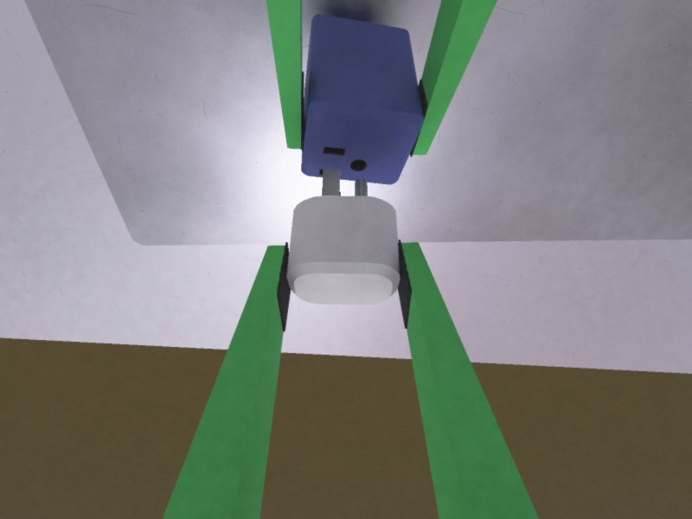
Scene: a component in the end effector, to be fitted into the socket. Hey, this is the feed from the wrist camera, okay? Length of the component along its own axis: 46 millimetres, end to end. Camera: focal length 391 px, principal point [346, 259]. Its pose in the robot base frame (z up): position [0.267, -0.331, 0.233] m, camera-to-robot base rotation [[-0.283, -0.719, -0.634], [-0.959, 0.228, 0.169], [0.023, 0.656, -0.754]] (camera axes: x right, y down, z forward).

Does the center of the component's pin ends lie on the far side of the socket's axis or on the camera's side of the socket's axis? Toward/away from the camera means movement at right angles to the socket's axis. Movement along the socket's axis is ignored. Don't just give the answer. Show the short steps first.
Leading end at [345, 181], socket at [344, 163]
Gap along the axis ≈ 11.9 mm
Pushed straight in, it lands at [345, 158]
Its miss has a component of 5.6 px towards the camera
Scale that way ≈ 1.77 px/mm
Offset = 5.6 / 1.77 = 3.2 mm
=> Camera's side
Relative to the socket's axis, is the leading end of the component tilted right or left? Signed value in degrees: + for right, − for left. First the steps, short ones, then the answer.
Leading end at [345, 181]
30 mm back along its center line: [344, 248]
If it were straight, that would be at [347, 248]
The difference has a component of 3.4 px left
At about 2.89 px/mm, that's 3.4 / 2.89 = 1.2 mm
Its back end leans asin(1.2 / 30) = 2° that way, so its leading end points right
=> 2
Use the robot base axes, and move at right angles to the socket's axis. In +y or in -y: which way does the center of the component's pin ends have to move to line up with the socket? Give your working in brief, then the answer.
Move right ≈ -0.4 mm, along [-0.26, -0.97, 0.01]
Move away from the camera ≈ 3.2 mm, along [-0.91, 0.24, -0.34]
y: -0.4 × -0.97 + 3.2 × 0.24 = 1.2 mm
=> +y
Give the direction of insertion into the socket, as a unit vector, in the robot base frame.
[0.32, -0.09, -0.94]
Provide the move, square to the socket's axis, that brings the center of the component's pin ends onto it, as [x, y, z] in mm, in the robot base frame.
[-2.8, 1.1, -1.1]
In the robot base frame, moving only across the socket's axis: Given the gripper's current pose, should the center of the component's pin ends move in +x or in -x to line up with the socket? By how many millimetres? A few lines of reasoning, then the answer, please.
Move right ≈ -0.4 mm, along [-0.26, -0.97, 0.01]
Move away from the camera ≈ 3.2 mm, along [-0.91, 0.24, -0.34]
x: -0.4 × -0.26 + 3.2 × -0.91 = -2.8 mm
=> 2.8 mm -x
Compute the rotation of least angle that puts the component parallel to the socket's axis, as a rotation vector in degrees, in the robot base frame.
[2, -1, 1]
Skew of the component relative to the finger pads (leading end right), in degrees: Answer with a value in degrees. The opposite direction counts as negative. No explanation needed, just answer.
2
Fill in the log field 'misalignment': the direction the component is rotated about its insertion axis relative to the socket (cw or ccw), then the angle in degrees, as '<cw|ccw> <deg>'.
ccw 11
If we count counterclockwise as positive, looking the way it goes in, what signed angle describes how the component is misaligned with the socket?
11°
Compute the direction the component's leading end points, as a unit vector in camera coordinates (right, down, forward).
[0.02, -0.87, 0.49]
